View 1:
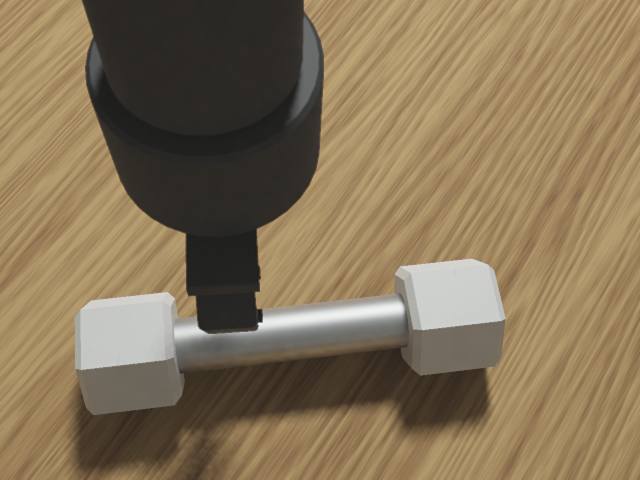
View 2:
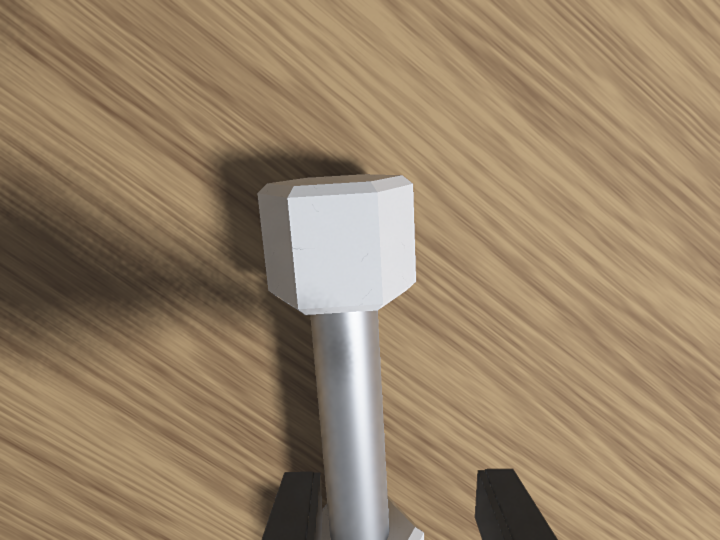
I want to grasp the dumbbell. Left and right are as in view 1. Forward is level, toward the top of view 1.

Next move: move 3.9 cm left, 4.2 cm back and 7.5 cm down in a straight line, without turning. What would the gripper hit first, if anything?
The dumbbell
